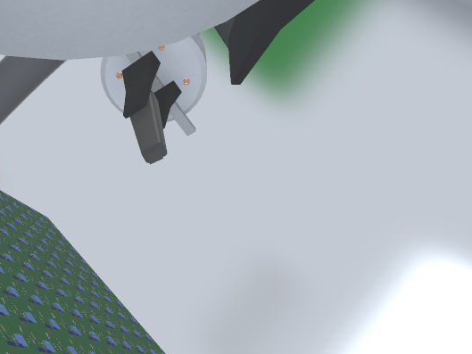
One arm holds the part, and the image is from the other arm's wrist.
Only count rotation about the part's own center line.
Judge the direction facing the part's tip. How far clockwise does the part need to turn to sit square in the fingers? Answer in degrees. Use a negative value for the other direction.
-10.2
